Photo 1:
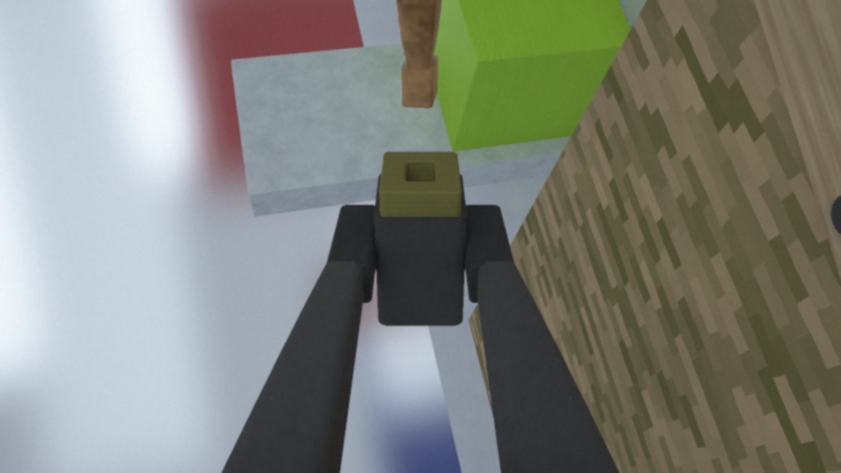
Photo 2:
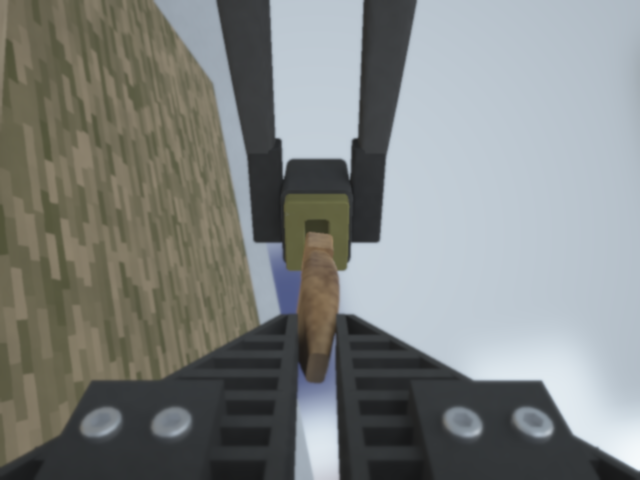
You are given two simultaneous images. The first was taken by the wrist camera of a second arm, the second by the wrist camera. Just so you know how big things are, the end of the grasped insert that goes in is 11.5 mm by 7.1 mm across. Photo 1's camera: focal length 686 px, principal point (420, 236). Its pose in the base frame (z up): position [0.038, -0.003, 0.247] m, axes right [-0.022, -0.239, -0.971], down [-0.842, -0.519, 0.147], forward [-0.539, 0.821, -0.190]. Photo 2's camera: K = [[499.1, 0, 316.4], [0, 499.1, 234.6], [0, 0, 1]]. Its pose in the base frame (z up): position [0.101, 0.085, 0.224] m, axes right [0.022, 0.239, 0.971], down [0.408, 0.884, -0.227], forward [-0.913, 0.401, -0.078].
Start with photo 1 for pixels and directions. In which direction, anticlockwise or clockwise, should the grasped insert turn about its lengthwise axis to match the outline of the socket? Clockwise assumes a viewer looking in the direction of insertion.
anticlockwise

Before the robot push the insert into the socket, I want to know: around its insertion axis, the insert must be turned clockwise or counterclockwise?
Counterclockwise

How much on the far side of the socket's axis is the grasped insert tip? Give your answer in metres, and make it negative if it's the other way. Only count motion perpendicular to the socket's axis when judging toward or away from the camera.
-0.0063

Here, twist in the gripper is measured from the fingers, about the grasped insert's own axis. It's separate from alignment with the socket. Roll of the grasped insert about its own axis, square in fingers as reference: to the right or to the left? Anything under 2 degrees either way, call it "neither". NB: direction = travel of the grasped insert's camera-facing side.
left

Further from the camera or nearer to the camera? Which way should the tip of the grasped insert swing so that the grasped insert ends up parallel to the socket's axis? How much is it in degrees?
0 degrees
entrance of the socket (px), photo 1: (420, 170)
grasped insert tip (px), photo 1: (420, 99)
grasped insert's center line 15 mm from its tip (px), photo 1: (420, 33)
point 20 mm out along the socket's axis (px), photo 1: (420, 94)
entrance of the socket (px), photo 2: (316, 238)
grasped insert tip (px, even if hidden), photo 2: (316, 251)
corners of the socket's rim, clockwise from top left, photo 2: (304, 220), (328, 220), (328, 254), (304, 254)
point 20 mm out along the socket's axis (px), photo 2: (316, 270)
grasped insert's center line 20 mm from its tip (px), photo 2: (316, 291)
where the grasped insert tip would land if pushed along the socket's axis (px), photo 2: (316, 219)
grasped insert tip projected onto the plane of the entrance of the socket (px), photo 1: (420, 181)

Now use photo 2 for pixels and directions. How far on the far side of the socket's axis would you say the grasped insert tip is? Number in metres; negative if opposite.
-0.0063

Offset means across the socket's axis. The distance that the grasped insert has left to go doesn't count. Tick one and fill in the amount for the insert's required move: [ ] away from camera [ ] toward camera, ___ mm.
Away from camera, 6.3 mm

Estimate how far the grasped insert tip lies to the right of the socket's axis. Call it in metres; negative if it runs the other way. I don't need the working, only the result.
0.0001
